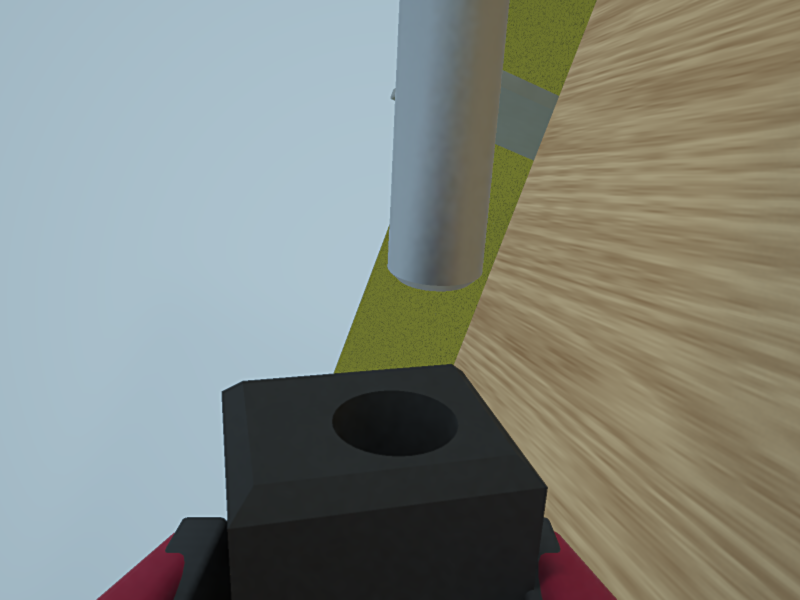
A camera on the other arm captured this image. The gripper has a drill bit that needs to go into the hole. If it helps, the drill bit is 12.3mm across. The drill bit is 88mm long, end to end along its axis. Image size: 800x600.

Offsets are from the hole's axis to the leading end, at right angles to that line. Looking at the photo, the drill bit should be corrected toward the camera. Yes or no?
Yes
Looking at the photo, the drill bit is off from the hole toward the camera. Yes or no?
No
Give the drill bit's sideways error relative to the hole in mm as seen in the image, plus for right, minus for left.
+4 mm
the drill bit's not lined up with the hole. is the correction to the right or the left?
to the left
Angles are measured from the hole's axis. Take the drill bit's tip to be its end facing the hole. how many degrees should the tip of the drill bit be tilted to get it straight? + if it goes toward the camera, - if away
+2°
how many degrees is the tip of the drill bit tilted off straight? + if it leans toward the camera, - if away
-2°
